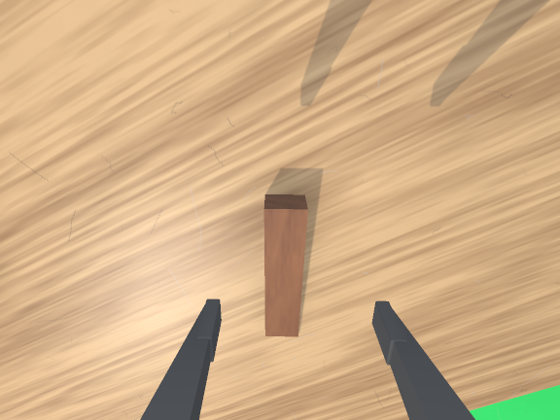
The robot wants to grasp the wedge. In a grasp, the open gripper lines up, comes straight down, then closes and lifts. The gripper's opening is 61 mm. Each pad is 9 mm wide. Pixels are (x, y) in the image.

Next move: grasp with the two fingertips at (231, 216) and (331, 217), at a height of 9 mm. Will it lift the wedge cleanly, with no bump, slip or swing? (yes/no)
yes
